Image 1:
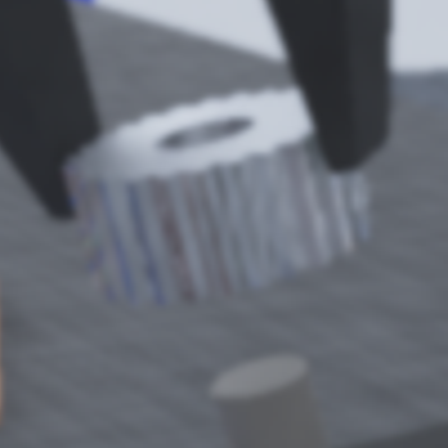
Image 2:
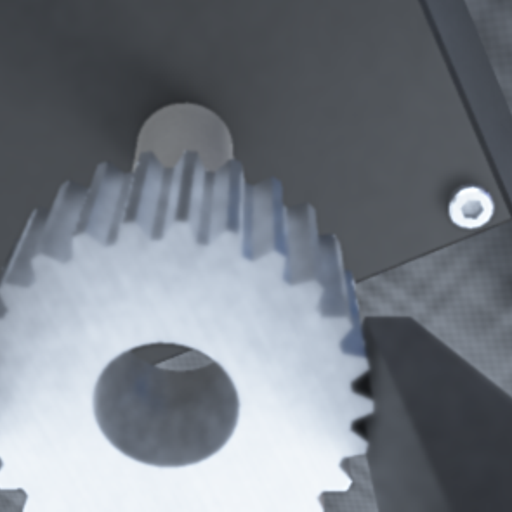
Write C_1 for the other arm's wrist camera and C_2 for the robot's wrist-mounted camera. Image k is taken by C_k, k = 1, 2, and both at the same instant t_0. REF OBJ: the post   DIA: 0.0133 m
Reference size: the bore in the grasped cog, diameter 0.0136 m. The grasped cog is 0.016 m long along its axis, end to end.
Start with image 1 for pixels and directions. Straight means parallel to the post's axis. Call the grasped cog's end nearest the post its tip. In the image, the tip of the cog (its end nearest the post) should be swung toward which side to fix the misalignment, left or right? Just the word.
right

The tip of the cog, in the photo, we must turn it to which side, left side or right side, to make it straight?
right

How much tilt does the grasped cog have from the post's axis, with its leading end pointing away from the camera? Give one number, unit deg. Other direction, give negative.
1.3

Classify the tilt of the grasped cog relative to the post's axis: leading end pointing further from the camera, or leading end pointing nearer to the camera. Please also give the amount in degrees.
further, 1.3 deg

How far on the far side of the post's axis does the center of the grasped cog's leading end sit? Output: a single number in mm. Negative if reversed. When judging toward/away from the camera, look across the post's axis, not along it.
1.9

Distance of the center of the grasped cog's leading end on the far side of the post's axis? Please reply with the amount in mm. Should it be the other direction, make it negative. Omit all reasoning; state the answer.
1.9
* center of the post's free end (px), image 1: (259, 376)
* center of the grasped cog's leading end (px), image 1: (233, 250)
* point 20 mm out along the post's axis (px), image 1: (220, 237)
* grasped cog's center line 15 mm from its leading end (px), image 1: (206, 142)
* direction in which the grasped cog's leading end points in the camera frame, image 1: [0.24, 0.86, 0.45]
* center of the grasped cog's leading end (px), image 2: (177, 315)
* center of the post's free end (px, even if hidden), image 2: (181, 224)
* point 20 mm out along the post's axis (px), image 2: (177, 309)
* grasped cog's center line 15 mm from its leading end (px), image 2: (166, 397)
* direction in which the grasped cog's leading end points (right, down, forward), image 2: [0.07, -0.33, 0.94]
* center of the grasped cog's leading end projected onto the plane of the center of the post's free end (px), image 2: (180, 241)
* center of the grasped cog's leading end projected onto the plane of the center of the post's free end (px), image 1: (266, 369)
